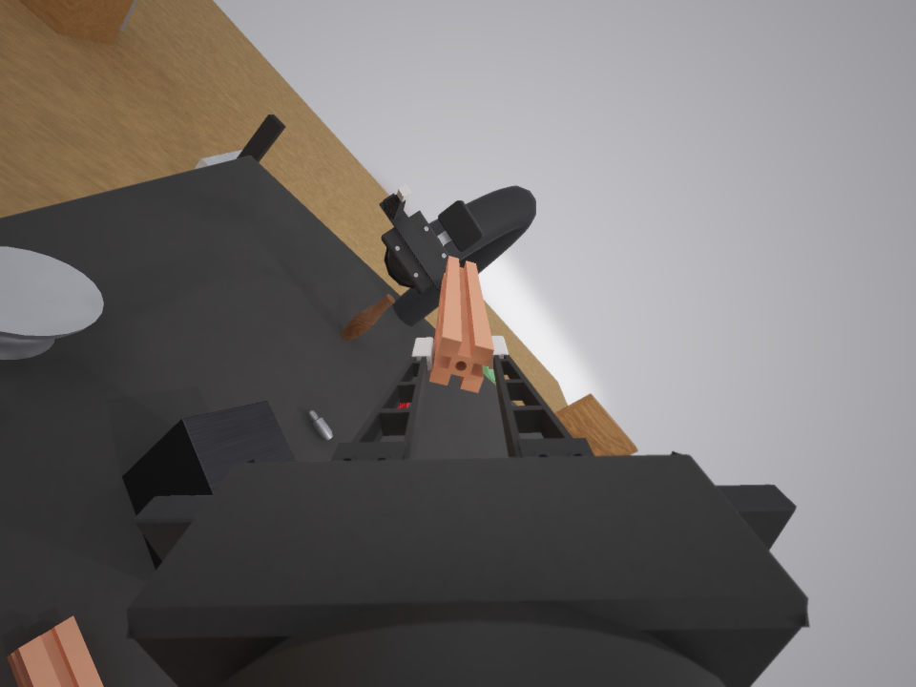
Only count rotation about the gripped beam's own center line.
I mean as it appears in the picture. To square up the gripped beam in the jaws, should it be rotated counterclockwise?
yes
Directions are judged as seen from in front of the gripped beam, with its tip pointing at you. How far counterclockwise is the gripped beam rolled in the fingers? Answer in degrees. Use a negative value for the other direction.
17
